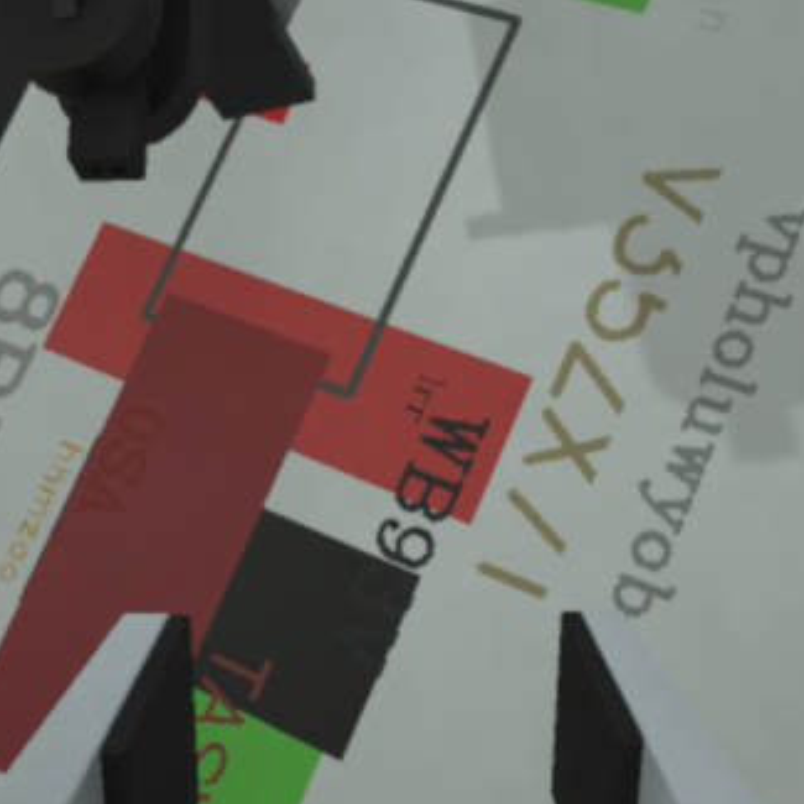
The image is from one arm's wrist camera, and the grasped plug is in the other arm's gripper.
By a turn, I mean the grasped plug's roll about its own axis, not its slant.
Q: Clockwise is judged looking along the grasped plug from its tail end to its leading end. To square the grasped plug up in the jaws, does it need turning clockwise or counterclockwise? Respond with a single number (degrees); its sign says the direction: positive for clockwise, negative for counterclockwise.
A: 15
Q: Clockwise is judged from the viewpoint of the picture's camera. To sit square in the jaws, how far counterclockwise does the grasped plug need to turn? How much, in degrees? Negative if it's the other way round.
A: 15
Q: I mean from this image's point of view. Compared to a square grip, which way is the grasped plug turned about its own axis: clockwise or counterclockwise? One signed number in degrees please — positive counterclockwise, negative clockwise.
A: -15
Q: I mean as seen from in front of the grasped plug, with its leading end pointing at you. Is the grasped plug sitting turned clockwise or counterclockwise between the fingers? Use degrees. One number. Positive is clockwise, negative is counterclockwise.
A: 15
